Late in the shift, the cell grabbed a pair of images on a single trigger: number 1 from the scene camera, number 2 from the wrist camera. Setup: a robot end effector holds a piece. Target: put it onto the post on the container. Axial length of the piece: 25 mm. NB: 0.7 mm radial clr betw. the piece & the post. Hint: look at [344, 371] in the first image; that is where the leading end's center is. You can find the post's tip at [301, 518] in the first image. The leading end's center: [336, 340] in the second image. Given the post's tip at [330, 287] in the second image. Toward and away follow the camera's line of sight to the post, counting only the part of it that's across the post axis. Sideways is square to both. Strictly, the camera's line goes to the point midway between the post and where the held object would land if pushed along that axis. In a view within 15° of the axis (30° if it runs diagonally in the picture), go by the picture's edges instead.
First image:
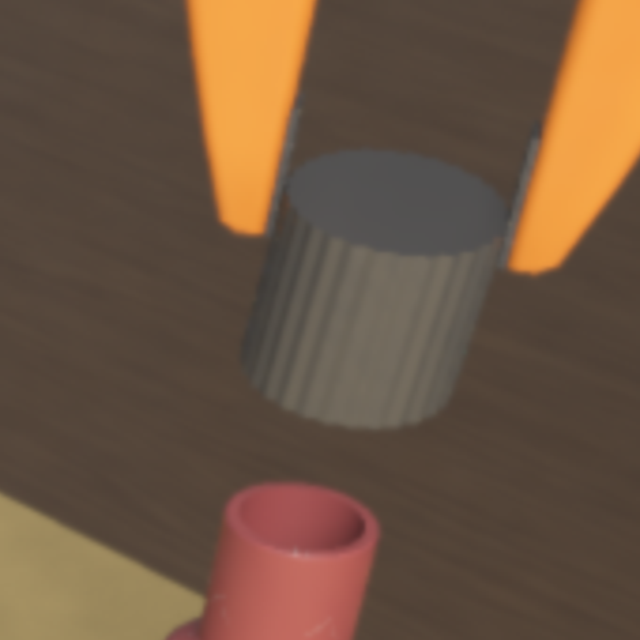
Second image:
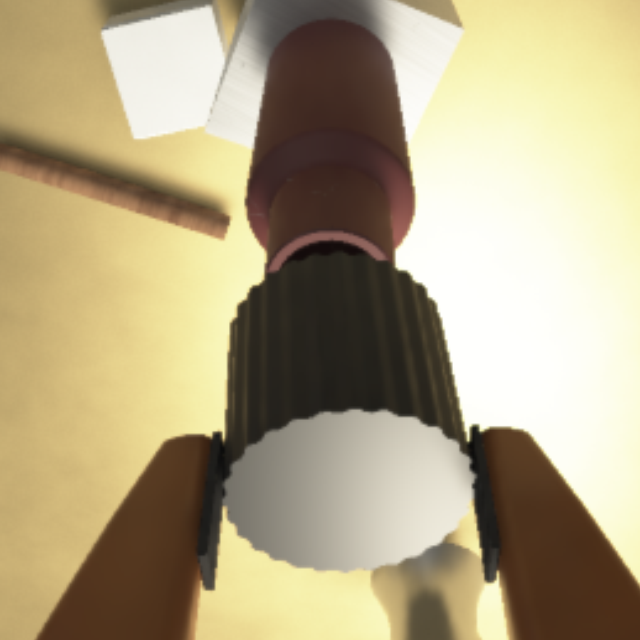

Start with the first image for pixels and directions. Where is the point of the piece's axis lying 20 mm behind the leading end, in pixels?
[386, 235]

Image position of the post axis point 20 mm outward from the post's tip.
[334, 384]

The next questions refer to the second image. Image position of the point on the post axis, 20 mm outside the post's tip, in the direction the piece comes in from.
[330, 377]

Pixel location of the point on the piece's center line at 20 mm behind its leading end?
[346, 464]

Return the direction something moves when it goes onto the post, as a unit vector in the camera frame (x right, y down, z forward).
[-0.01, -0.60, 0.80]

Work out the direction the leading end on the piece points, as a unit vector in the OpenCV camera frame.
[-0.07, -0.66, 0.75]

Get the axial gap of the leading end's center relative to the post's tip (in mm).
19.3 mm

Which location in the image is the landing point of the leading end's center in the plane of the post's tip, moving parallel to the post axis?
[335, 255]

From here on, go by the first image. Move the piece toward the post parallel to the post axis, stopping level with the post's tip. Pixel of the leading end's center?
[313, 500]

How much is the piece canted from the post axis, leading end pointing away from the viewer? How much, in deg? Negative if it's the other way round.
4.3

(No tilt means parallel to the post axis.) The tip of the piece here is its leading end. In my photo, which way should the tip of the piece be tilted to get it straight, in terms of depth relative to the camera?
Toward the camera

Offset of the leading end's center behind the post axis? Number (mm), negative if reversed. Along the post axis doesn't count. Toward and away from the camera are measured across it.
5.3

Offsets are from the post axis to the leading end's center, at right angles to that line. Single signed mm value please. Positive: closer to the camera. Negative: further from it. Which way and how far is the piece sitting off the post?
-5.3

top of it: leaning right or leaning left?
right

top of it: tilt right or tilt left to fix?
left

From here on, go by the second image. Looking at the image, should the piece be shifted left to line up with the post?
Yes
